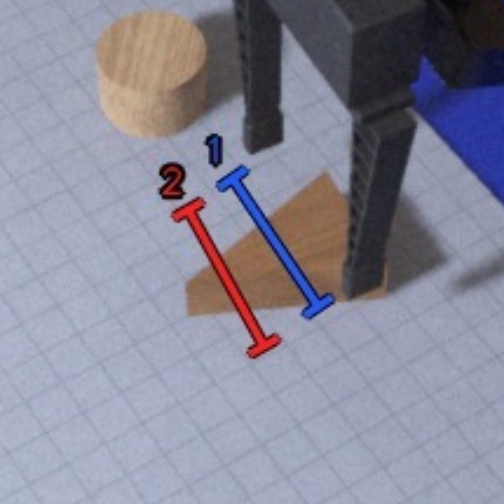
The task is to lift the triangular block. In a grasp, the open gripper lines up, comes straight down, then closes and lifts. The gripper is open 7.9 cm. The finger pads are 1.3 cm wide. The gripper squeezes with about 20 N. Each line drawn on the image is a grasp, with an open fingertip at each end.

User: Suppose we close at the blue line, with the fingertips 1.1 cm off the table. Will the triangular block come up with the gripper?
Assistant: Yes.
